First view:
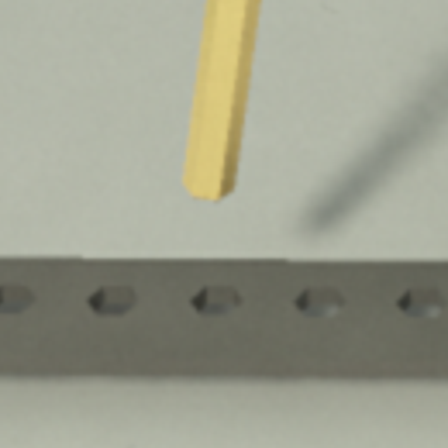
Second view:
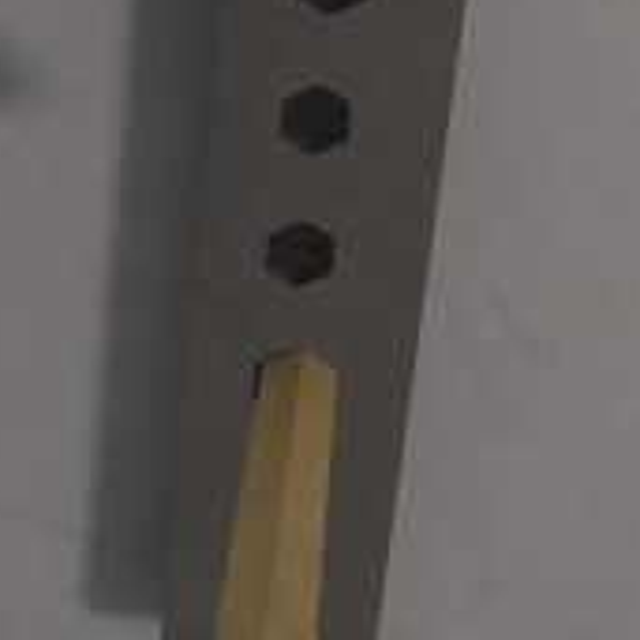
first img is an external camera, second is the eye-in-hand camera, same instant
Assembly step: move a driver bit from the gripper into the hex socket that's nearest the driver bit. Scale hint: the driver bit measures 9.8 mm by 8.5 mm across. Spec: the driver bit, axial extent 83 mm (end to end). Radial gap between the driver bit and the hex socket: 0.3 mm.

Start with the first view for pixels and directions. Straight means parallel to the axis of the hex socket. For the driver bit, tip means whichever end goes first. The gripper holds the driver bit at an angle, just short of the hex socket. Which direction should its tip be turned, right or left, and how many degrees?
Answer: Right, 10 degrees

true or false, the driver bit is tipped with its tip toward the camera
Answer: true

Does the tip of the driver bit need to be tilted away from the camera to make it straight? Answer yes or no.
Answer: yes
